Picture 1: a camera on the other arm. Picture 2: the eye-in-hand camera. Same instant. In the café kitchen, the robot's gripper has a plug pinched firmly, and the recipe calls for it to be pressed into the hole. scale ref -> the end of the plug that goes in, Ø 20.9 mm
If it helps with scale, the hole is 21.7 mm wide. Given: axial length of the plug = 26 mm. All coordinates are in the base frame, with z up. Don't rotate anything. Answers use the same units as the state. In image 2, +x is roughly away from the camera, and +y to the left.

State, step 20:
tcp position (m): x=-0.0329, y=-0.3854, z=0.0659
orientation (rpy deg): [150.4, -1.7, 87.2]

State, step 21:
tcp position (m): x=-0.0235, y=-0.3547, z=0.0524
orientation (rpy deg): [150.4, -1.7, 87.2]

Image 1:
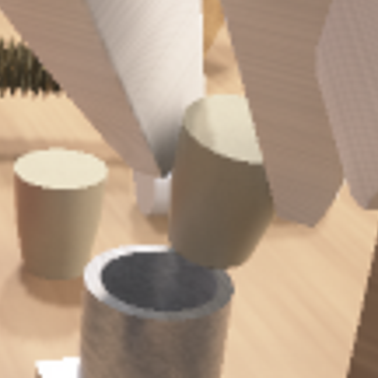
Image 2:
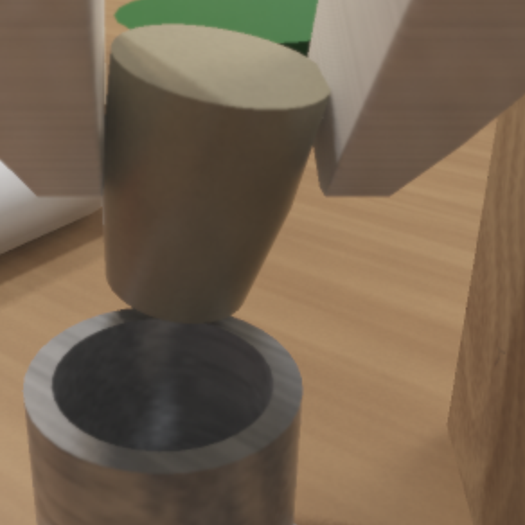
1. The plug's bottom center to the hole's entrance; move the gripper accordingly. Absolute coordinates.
x=-0.0398, y=-0.3517, z=0.0507
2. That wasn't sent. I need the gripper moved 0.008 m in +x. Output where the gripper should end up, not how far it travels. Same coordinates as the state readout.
x=-0.0155, y=-0.3547, z=0.0524
